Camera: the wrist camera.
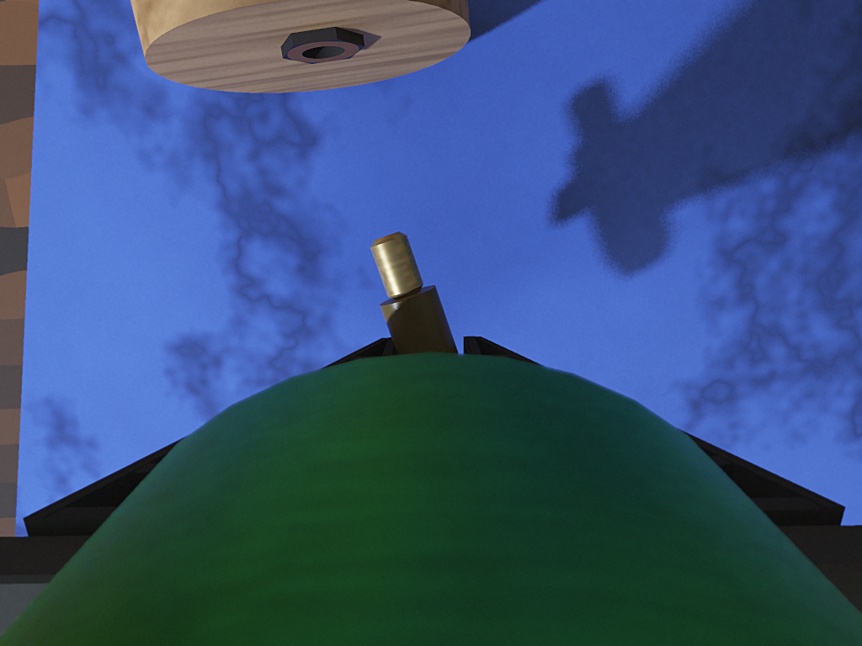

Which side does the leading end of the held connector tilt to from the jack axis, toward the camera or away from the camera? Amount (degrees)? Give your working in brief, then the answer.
If it were straight, the held connector would be seen about 94° from end-on
It's seen about 89° from end-on
Its back end leans 94 - 89 = 5° toward the camera, so its leading end points away from the camera
Answer: away, 5°

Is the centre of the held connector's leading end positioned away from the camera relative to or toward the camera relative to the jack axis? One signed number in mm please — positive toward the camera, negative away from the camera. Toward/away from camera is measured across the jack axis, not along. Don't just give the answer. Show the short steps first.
Leading end at [386, 235], jack at [323, 52]
Gap along the axis ≈ 38.7 mm
Pushed straight in, it lands at [357, 43]
Its miss has a component of 5.2 px toward the camera
Scale that way ≈ 1.42 px/mm
Offset = 5.2 / 1.42 = 3.7 mm
Answer: +3.7

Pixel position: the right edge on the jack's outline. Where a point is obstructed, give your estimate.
[344, 50]

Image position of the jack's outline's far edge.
[325, 58]

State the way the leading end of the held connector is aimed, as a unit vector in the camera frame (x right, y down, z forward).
[-0.32, -0.93, -0.18]

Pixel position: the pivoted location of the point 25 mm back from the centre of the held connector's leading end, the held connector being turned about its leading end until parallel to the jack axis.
[402, 342]

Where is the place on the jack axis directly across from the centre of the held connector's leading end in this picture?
[354, 239]
